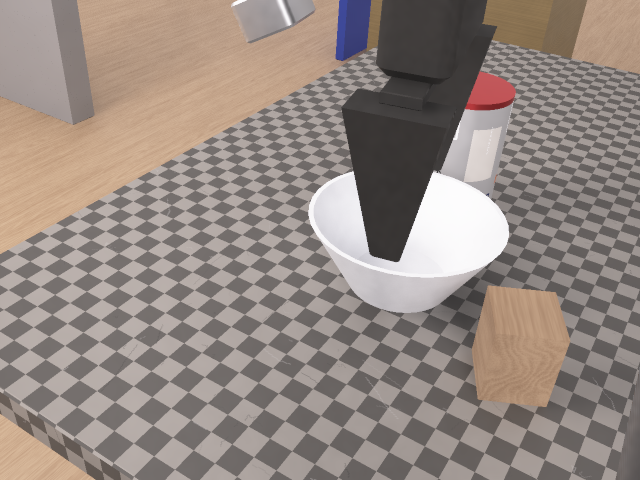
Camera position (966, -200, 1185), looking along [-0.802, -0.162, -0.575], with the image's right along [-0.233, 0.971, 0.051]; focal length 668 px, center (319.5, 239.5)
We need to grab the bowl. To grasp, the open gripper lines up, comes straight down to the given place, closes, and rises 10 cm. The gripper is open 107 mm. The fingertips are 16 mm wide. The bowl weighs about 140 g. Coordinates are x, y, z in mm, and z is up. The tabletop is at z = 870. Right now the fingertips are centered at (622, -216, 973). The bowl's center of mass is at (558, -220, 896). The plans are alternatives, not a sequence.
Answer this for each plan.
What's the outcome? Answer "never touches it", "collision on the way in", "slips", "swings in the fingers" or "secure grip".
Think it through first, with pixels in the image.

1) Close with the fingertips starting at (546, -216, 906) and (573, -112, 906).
Open fingertips: (410, 232) and (555, 278)
Their height above the table: 36 mm
Way in: clear.
The fingers overlap it by 21 mm from their tips.
Width at the pads: 19 mm
Once gripped, the pads press on it about 20° from head-on.
Weight: about 140 g
Center of mass: (402, 251), 63 mm horizontally from the middle of where it's gripped
That's more twist than the pads can resist.
Answer: swings in the fingers

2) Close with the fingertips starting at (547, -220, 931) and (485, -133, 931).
Open fingertips: (409, 204) and (530, 182)
Their height above the table: 61 mm
Way in: clear.
Between the pads: nothing. They close 3 mm short of it.
Answer: never touches it
